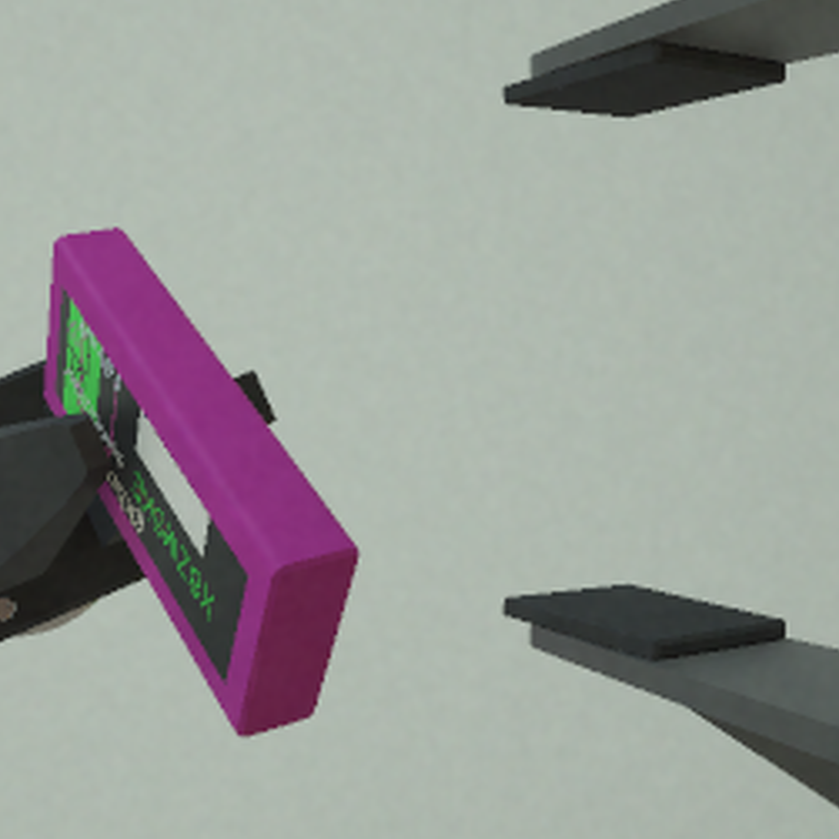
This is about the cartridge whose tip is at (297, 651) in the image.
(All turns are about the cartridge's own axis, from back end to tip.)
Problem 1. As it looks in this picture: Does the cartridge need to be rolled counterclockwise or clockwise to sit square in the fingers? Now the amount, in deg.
13° counterclockwise
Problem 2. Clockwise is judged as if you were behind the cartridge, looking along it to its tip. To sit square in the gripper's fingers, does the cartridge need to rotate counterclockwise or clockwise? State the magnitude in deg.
13° clockwise
